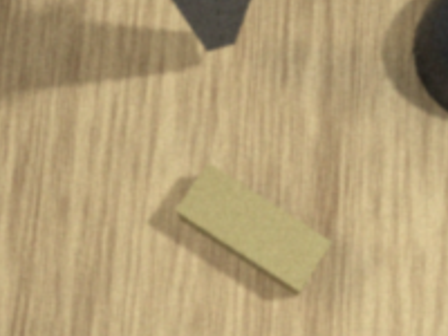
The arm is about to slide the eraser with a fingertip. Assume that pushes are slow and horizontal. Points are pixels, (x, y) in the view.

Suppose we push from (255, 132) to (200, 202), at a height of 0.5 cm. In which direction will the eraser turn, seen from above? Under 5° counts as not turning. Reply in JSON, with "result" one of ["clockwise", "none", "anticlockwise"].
{"result": "anticlockwise"}
